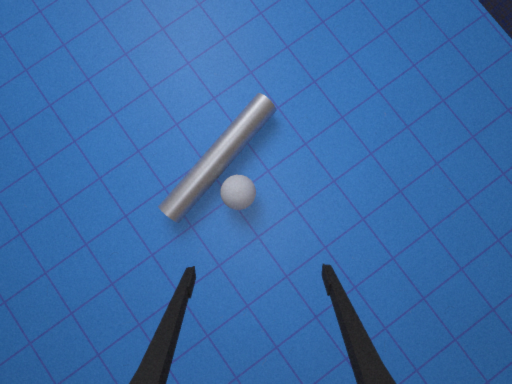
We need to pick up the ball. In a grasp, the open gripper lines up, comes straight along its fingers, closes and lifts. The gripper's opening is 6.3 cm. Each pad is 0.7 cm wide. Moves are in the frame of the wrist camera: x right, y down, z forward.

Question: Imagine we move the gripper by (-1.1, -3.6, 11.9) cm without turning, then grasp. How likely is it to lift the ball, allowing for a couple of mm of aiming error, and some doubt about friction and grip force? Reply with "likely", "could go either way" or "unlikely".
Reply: could go either way
